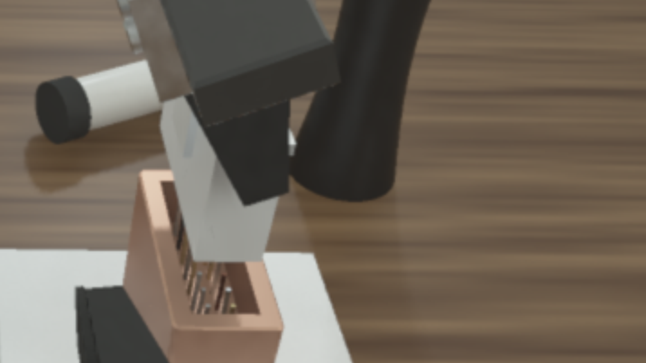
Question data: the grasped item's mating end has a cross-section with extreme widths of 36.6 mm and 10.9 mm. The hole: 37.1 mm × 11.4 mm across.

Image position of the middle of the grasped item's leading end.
(207,191)
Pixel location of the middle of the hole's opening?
(207,243)
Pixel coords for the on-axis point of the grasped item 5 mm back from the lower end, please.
(212,167)
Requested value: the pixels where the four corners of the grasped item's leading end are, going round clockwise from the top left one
(159,127), (220,127), (261,263), (193,262)
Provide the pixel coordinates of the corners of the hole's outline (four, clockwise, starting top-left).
(159,180), (221,181), (261,314), (191,313)
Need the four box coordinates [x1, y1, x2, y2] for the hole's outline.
[159, 180, 261, 314]
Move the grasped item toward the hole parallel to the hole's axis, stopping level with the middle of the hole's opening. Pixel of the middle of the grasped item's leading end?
(198,236)
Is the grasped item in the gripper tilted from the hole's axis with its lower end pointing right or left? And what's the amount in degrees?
left, 1°
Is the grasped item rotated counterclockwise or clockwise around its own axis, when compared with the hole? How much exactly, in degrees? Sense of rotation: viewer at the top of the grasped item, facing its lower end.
counterclockwise, 1°
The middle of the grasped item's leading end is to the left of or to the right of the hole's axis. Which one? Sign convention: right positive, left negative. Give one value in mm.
-1.6
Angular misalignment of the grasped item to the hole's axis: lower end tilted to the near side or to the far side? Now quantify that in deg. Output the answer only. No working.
far side, 2°
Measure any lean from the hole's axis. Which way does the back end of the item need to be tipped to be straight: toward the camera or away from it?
The back end needs to be tipped away from the camera.
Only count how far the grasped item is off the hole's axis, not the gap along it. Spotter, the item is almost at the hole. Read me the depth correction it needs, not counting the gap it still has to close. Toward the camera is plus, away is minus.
+1.5 mm
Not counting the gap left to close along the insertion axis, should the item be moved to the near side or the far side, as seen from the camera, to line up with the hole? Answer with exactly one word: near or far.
near
